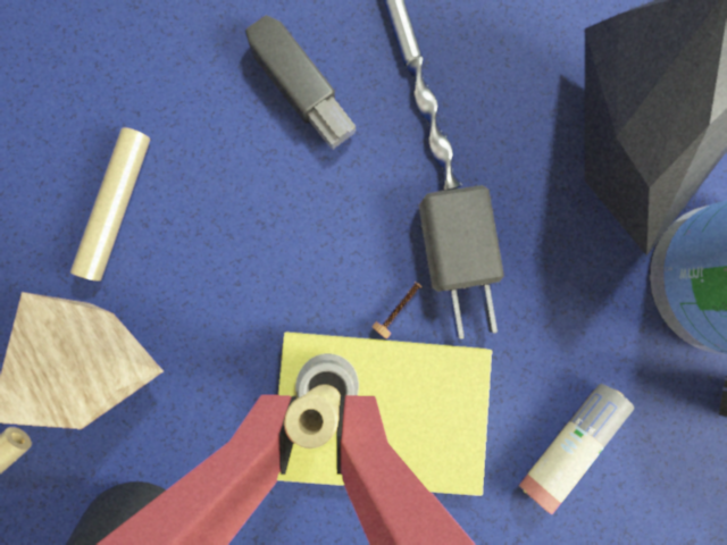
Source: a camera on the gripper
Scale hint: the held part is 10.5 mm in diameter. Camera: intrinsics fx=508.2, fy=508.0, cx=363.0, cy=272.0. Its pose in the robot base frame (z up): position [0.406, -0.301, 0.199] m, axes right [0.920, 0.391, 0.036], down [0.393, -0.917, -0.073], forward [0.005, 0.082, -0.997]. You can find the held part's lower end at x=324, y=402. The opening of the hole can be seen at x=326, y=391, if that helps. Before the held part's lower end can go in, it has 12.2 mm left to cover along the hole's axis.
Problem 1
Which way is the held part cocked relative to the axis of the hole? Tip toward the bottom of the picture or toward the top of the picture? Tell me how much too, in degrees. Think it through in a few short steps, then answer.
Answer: Tip at x=324, y=402
50 mm back along its center line: x=313, y=417
If it were straight, that would be at x=314, y=444
The difference has a component of 26.5 px toward the top of the picture
At about 4.78 px/mm, that's 26.5 / 4.78 = 5.5 mm
Its back end leans asin(5.5 / 50) = 6° that way, so its tip points toward the bottom of the picture
Answer: down, 6 degrees
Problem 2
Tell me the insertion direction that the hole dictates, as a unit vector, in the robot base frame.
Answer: [0.00, 0.00, -1.00]
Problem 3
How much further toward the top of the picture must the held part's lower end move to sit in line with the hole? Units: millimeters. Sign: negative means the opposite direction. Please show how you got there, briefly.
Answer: Tip at x=324, y=402, hole at x=326, y=391
Gap along the axis ≈ 12.2 mm
Pushed straight in, it lands at x=325, y=395
Its miss has a component of 3.8 px toward the bottom of the picture
Scale that way ≈ 3.03 px/mm
Offset = 3.8 / 3.03 = 1.3 mm
Answer: +1.3
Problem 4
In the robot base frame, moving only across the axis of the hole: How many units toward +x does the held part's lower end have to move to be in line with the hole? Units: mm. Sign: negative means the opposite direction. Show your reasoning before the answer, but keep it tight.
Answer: Move to the right ≈ 0.1 mm, along [0.92, 0.39, 0.00]
Move toward the bottom of the picture ≈ -1.3 mm, along [0.39, -0.92, 0.00]
x: 0.1 × 0.92 + -1.3 × 0.39 = -0.4 mm
Answer: -0.4
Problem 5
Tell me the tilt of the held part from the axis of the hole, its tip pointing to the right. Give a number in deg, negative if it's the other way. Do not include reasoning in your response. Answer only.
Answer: 0
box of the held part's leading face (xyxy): [307, 385, 340, 419]
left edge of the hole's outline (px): x=305, y=391
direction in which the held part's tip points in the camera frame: [-0.03, 0.18, 0.98]
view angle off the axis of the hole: 9 degrees
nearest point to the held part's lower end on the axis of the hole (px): x=324, y=398
